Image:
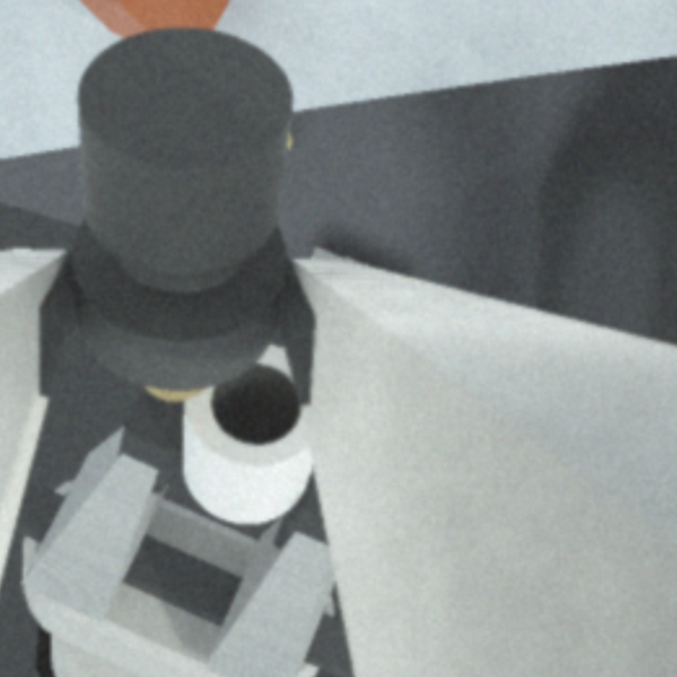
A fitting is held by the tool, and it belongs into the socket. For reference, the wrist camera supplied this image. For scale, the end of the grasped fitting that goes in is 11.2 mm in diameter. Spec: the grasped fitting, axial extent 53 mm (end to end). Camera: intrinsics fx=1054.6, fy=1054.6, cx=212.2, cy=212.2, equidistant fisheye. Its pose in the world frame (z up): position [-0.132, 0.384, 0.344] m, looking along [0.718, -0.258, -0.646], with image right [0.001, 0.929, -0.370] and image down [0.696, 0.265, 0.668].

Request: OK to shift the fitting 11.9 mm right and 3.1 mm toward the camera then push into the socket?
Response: Not yet. Tilt the fitting's tail end 6 degrees toward the camera, pivoting on its tip. Then make that move, and slide it straight in.
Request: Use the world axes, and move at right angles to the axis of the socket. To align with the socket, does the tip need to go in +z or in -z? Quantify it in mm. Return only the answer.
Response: 0.7 mm -z
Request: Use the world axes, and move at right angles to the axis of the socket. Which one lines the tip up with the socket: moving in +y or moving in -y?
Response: +y
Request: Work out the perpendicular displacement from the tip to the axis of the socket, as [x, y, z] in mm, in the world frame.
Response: [1.0, 12.2, -0.7]
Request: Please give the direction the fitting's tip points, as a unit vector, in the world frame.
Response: [1.00, -0.05, -0.01]
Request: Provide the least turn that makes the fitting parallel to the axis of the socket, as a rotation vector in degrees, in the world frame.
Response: [0, 6, -2]
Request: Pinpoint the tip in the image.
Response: (175, 373)
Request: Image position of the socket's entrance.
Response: (256, 403)
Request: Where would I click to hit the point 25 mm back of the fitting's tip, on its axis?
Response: (179, 261)
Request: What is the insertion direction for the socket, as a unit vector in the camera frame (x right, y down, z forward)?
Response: [-0.03, 0.59, 0.81]
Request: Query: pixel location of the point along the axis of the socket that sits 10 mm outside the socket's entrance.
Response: (261, 371)
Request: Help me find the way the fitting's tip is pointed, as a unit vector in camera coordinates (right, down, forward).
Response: [-0.05, 0.68, 0.74]
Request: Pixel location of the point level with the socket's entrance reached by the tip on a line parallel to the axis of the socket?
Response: (175, 378)
